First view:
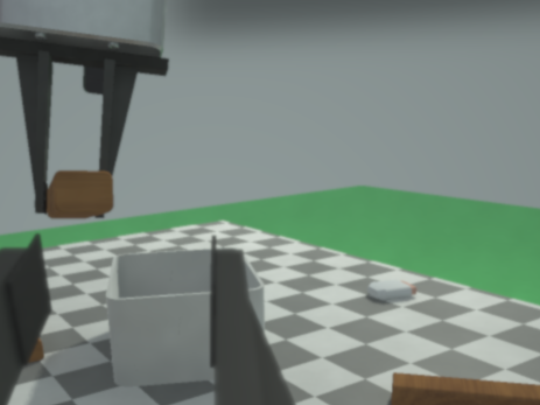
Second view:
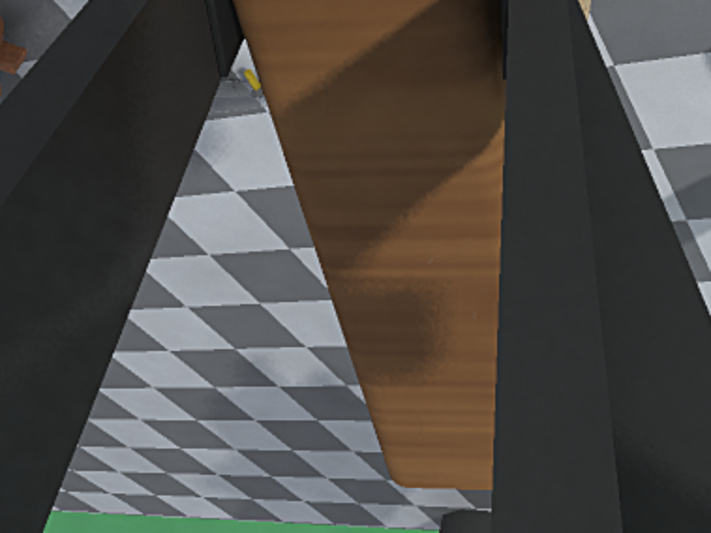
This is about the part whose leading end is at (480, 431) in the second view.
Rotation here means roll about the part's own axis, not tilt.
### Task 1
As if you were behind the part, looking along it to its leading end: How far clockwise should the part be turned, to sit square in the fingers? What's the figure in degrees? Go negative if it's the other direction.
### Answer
-5
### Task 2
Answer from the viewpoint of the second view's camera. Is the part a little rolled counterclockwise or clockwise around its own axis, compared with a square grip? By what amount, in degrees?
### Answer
Clockwise, 5°
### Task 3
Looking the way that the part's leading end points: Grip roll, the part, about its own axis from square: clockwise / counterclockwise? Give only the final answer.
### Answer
Clockwise
